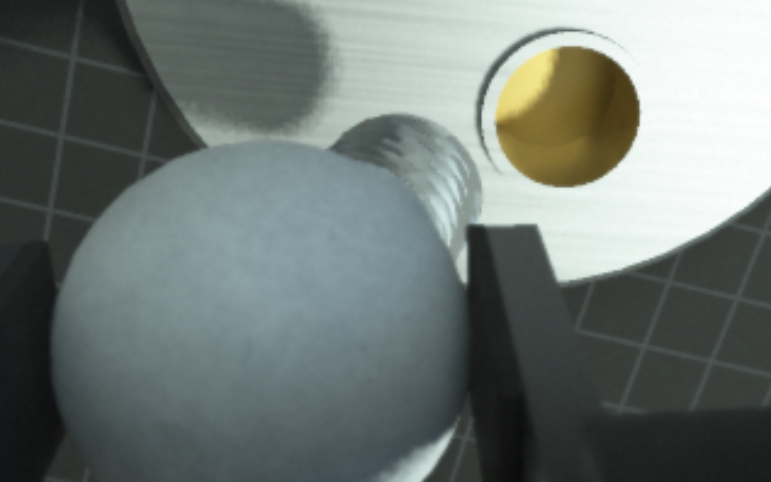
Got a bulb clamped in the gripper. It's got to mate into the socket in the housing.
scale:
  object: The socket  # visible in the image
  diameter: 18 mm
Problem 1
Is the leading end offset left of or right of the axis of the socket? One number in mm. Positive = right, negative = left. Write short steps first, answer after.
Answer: Leading end at [405, 189], socket at [568, 118]
Gap along the axis ≈ 24.3 mm
Pushed straight in, it lands at [403, 122]
Its miss has a component of 159.8 px left
Scale that way ≈ 8.17 px/mm
Offset = 159.8 / 8.17 = 19.6 mm
=> -19.6
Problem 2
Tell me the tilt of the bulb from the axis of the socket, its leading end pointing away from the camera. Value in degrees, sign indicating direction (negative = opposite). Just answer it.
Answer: 5
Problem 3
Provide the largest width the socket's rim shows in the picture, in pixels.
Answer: 147
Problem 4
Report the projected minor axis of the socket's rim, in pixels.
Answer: 138
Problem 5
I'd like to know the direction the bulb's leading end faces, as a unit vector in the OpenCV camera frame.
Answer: [0.23, -0.38, 0.90]
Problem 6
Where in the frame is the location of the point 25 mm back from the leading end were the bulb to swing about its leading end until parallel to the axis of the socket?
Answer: [409, 293]
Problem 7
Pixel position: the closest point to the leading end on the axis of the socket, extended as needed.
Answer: [602, 184]
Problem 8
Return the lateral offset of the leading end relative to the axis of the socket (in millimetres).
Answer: 20.3
